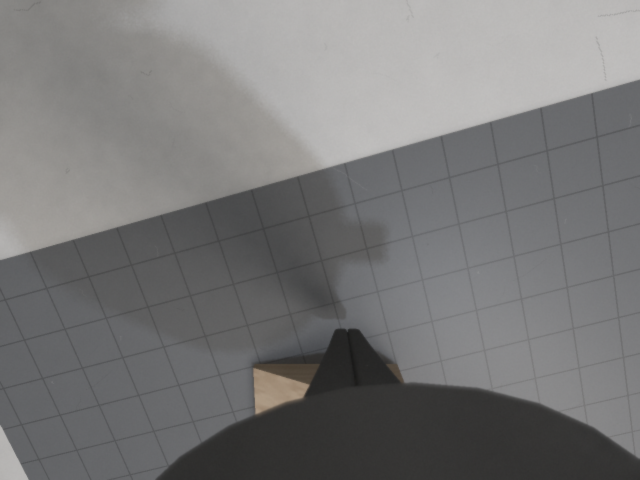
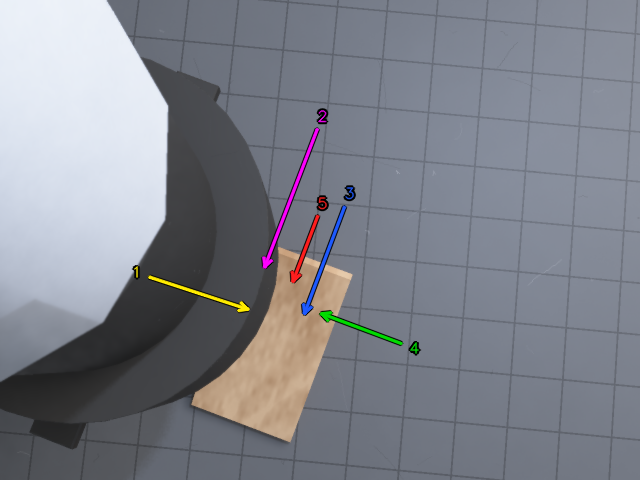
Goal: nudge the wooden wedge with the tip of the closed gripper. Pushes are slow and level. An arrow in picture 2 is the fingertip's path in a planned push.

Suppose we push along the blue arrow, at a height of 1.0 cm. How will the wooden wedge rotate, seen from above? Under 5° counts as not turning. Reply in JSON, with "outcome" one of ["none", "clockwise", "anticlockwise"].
{"outcome": "clockwise"}
